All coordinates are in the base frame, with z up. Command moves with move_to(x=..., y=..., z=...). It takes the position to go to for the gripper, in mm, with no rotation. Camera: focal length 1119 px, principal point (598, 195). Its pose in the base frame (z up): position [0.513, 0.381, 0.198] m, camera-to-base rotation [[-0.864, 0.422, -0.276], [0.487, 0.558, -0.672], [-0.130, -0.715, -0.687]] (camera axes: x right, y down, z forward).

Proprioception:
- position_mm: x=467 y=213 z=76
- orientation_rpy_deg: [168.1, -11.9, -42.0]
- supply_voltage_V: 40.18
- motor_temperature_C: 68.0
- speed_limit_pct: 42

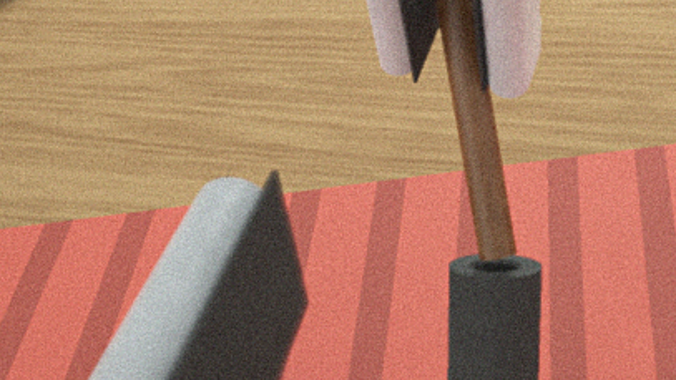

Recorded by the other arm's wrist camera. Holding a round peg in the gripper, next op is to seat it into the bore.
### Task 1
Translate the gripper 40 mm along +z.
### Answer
move_to(x=467, y=213, z=116)

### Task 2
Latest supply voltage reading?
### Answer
40.18 V
